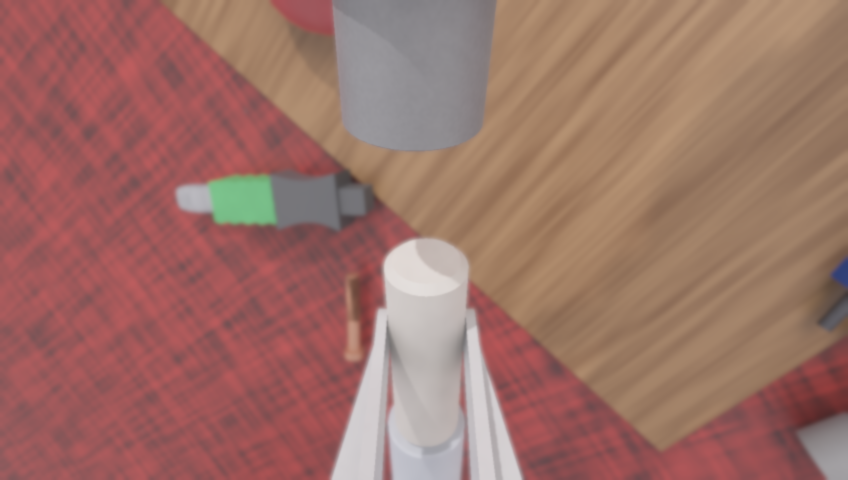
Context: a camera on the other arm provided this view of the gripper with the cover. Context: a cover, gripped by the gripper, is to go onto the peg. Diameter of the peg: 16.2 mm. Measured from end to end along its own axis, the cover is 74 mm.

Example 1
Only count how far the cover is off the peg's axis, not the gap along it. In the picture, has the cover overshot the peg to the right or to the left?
It has overshot to the left.
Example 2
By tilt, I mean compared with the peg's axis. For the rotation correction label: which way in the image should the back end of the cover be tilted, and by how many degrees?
Left, 2°
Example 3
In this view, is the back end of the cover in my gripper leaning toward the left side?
No
